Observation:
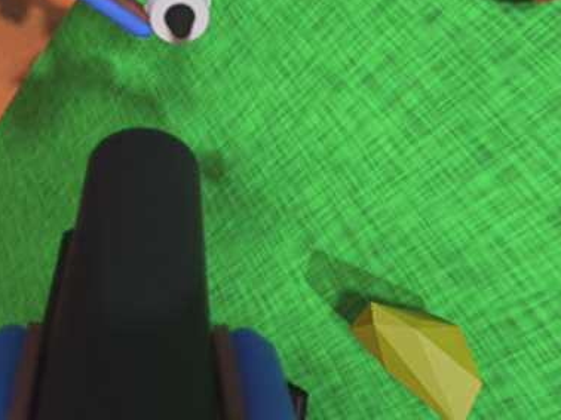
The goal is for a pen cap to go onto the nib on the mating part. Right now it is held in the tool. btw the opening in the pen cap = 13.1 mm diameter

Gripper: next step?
Tilt the pen cap's rear end 3° to the right and 3° further from the camera, pivoting on its leading end. Move the pen cap 8.1 mm to the right and 6.8 mm nearer to the camera. Then guide it straight on.
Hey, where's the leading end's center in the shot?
[142, 172]
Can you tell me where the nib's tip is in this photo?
[181, 30]
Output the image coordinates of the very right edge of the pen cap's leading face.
[199, 170]
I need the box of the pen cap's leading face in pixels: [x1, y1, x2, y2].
[86, 126, 199, 215]
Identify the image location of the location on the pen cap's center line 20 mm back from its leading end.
[135, 285]
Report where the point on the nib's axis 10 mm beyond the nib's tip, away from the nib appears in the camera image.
[185, 57]
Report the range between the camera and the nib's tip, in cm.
10.6 cm
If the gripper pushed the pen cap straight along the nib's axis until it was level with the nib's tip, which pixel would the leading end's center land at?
[140, 65]
